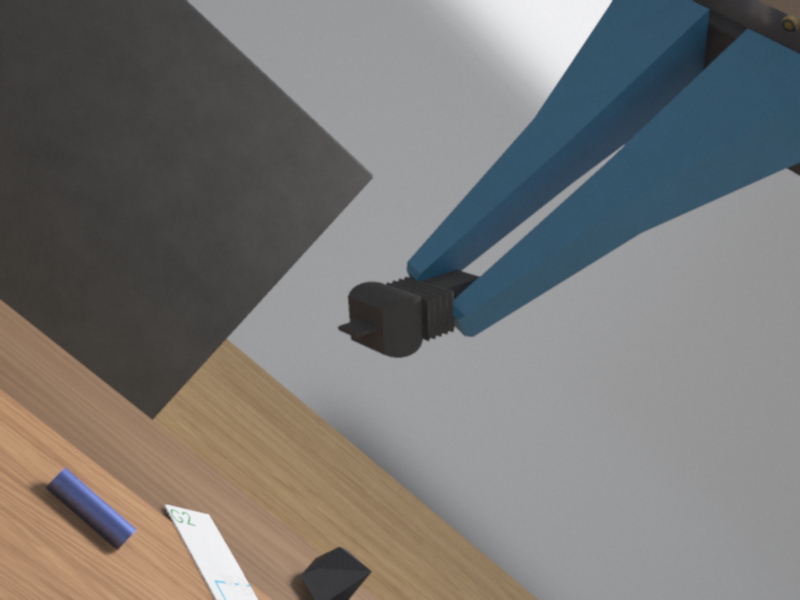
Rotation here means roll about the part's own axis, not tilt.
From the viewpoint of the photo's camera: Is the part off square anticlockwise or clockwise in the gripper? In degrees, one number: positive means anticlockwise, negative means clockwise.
24

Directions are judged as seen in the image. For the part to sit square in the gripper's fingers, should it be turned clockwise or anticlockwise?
Clockwise

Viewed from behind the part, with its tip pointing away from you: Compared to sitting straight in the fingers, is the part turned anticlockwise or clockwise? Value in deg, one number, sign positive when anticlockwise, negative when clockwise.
-24
